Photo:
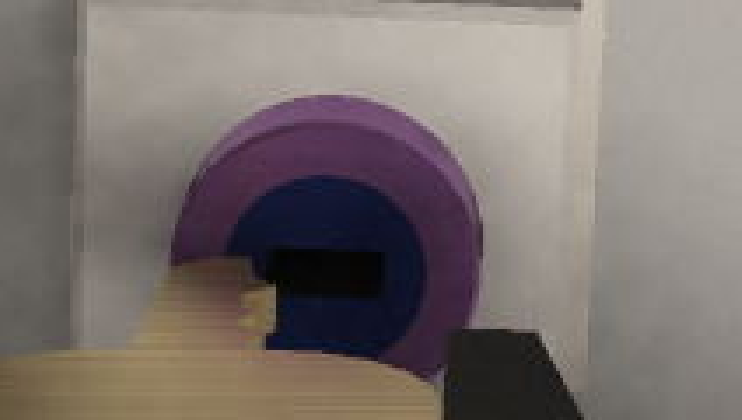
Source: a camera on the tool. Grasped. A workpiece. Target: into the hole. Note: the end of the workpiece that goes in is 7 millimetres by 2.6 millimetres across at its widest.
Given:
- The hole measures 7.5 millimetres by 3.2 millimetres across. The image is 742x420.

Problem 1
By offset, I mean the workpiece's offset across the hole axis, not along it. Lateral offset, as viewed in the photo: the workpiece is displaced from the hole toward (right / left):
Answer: Left
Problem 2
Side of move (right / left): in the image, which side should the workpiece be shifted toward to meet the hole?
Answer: Right
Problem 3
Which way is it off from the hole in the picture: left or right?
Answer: Left
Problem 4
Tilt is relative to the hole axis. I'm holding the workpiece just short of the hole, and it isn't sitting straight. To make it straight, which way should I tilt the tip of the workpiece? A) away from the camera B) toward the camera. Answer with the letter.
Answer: B
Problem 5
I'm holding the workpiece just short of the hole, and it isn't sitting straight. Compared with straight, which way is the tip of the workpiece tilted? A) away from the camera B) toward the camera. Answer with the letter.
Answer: A
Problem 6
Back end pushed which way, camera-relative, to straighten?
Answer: Away from the camera.
